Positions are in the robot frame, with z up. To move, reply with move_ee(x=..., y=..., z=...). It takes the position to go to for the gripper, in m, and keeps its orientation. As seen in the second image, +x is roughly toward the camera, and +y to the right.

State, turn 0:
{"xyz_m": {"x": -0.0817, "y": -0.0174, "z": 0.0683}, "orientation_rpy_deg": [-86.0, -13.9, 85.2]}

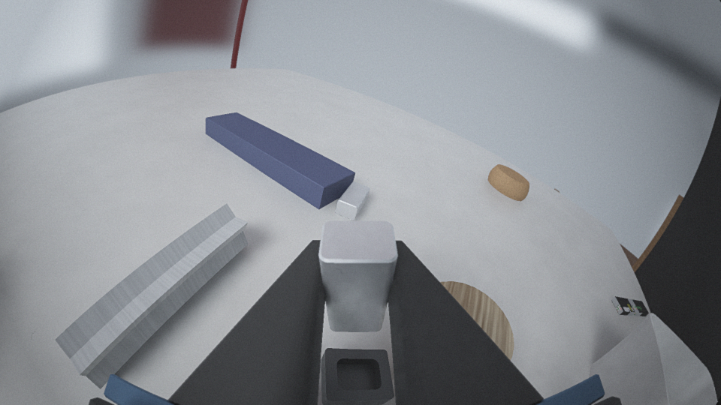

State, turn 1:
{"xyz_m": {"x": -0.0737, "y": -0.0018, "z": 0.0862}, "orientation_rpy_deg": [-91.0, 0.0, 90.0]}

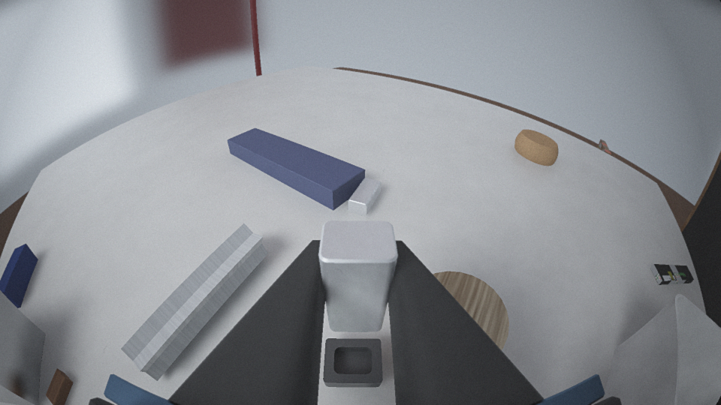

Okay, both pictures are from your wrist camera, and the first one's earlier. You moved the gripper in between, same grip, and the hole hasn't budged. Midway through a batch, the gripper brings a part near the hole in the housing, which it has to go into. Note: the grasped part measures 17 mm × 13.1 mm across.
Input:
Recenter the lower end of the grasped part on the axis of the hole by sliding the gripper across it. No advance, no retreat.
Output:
move_ee(x=-0.0736, y=-0.0022, z=0.0862)

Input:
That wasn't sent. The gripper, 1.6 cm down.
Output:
move_ee(x=-0.0737, y=-0.0018, z=0.0702)
